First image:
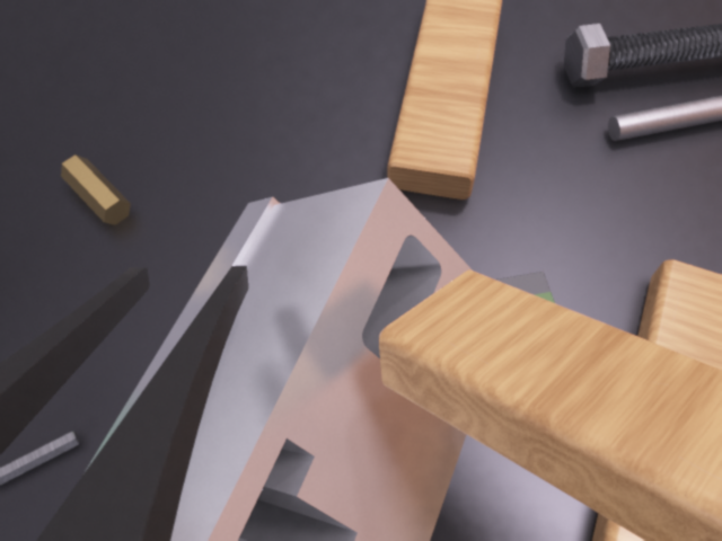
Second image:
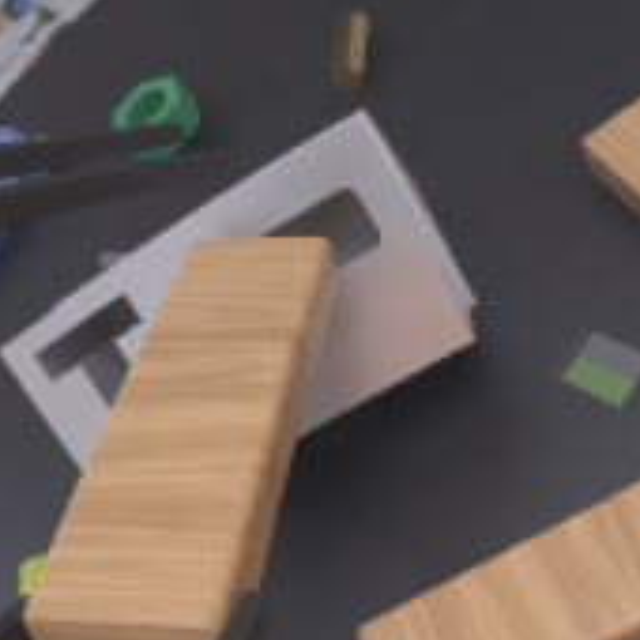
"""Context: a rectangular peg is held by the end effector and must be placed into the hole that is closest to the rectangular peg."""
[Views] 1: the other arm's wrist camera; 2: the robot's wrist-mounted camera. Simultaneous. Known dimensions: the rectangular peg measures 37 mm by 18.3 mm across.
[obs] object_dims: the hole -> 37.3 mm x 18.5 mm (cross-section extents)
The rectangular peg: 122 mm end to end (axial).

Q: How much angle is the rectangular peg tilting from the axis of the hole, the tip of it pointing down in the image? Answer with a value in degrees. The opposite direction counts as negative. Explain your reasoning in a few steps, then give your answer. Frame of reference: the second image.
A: Tip at (263, 266)
50 mm back along its center line: (217, 388)
If it were straight, that would be at (227, 304)
The difference has a component of 87.7 px down in the image
At about 4.54 px/mm, that's 87.7 / 4.54 = 19.3 mm
Its rear end leans asin(19.3 / 50) = 23° that way, so its tip points up in the image
Final answer: -23

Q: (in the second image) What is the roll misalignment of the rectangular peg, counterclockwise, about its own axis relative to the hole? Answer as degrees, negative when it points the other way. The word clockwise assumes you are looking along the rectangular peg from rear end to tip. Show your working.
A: Across its tip, its midline runs from (198, 268) to (330, 264)
Matched to the hole, that would run from (211, 293) to (319, 237)
So it's rolled about 28° clockwise
Final answer: -28

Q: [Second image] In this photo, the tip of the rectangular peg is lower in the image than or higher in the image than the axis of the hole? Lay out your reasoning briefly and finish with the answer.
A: Tip at (263, 266), hole at (308, 247)
Gap along the axis ≈ 14.9 mm
Pushed straight in, it lands at (272, 257)
Its miss has a component of 8.6 px down in the image
Scale that way ≈ 3.65 px/mm
Offset = 8.6 / 3.65 = 2.4 mm
Final answer: lower

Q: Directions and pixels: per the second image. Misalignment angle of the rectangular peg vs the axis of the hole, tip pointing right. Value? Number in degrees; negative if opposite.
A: +5

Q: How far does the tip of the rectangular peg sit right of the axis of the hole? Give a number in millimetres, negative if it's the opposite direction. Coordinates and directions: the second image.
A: -9.8

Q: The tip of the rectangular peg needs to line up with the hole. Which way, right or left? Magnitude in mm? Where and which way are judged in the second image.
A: 9.8 mm right
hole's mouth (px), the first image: (404, 301)
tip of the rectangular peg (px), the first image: (426, 324)
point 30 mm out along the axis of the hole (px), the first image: (492, 297)
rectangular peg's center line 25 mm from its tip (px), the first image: (509, 364)
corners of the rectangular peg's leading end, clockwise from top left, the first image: (378, 332), (467, 269), (467, 318), (382, 383)
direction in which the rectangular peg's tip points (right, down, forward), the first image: [-0.71, -0.32, 0.63]
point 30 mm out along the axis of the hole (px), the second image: (294, 265)
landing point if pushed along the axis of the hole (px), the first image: (385, 324)

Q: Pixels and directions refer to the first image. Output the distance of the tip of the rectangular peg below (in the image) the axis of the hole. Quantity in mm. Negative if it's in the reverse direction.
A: +6.4

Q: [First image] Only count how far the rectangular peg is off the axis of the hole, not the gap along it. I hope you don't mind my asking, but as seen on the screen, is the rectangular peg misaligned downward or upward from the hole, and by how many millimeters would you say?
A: Downward, 6.4 mm
